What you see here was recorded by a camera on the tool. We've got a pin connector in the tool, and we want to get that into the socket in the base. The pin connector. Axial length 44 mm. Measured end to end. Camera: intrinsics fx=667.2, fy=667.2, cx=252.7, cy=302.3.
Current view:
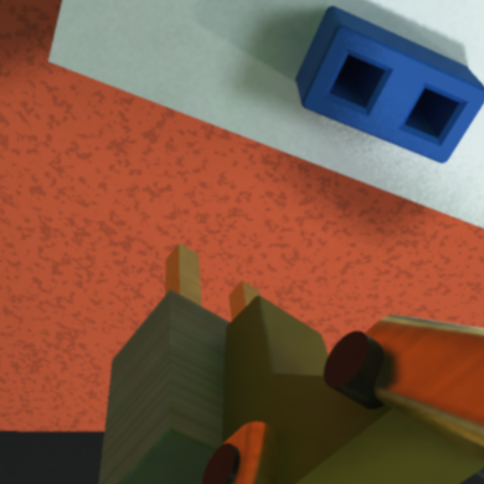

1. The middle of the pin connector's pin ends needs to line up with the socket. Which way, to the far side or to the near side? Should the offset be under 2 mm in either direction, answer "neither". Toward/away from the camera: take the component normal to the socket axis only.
near side
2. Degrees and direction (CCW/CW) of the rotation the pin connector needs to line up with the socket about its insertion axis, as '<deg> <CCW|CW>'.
15 CCW
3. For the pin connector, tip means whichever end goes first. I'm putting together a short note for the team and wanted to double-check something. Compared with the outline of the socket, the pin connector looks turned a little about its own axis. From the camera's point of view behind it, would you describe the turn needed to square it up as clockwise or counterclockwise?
Counterclockwise
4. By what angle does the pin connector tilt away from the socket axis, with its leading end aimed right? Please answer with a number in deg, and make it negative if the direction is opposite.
-4
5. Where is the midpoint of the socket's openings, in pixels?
(395, 99)
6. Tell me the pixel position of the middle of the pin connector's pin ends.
(213, 275)
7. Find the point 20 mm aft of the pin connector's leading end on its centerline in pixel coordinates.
(221, 358)
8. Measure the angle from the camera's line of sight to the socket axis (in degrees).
24°
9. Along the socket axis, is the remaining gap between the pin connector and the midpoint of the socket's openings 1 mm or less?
no
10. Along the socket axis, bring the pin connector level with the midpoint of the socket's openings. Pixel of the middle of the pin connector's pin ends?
(214, 259)
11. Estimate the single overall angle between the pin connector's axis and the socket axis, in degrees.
4°
